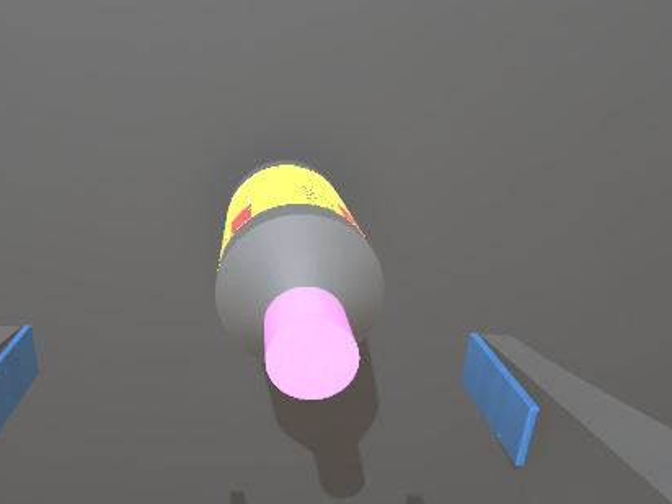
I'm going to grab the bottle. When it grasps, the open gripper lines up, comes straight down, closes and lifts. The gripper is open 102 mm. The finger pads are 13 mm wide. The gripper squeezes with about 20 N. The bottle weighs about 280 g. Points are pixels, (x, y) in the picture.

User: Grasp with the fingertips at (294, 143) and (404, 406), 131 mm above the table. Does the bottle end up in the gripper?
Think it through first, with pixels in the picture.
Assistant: Way in: clear.
The fingers overlap it by 20 mm from their tips.
They only catch its edge, so the first finger pushes it aside.
Answer: No.
